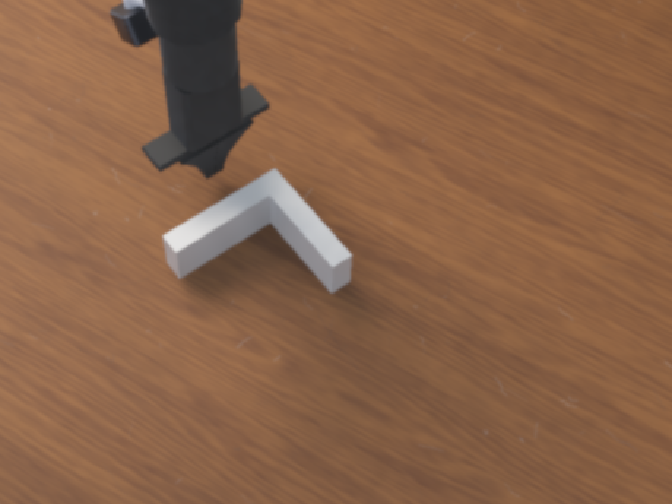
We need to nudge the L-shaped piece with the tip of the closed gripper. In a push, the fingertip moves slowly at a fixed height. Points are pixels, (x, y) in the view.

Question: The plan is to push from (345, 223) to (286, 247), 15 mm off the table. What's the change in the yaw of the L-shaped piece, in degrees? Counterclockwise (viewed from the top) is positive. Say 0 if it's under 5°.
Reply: -17
